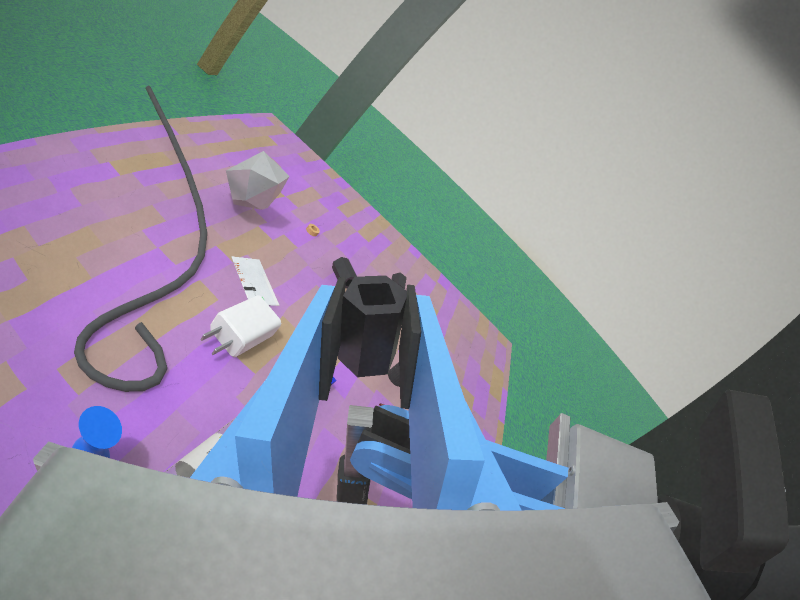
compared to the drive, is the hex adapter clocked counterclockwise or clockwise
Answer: counterclockwise

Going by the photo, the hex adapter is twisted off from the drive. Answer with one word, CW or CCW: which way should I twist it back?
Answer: CW

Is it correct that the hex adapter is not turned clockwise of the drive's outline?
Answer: Yes

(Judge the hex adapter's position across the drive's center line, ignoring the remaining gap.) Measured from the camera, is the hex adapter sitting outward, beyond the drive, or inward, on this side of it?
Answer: Outward

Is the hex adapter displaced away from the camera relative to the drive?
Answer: Yes

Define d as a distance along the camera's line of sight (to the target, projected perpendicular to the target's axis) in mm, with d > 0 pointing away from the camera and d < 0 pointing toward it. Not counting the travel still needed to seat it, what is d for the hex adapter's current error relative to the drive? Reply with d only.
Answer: 4.1
